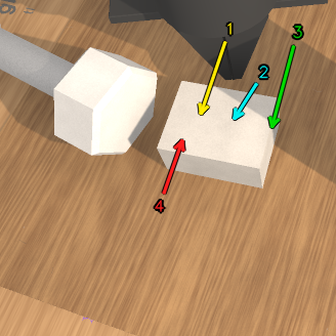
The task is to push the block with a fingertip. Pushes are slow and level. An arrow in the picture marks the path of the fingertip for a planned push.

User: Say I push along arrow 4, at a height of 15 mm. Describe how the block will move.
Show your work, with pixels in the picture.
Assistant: The push goes from (164, 192) to (182, 141).
In the picture, it goes mostly up.
The center of mass is at (221, 134).
The push's line passes left of the center of mass.
Pushing up, left of the center of mass, turns it clockwise.
Answer: It slides, and turns clockwise by about 25° (seen from above).
